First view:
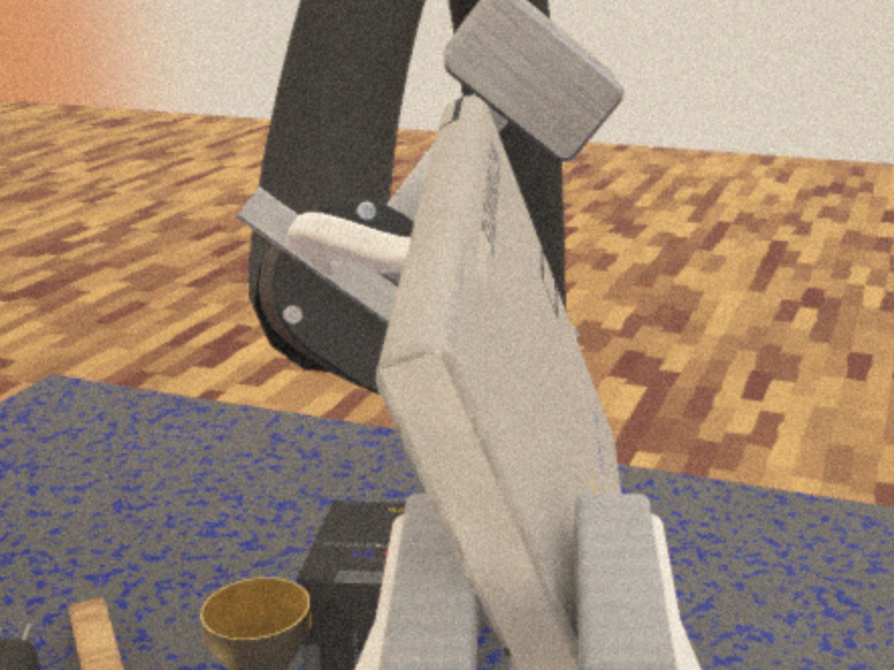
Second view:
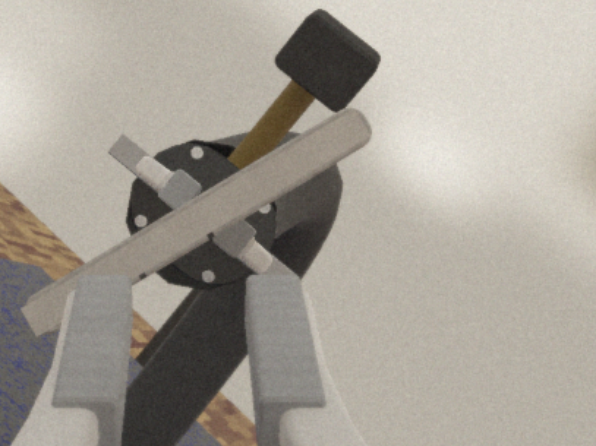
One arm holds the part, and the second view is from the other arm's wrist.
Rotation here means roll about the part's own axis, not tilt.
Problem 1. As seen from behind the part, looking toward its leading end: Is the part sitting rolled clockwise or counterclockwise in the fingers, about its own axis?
counterclockwise
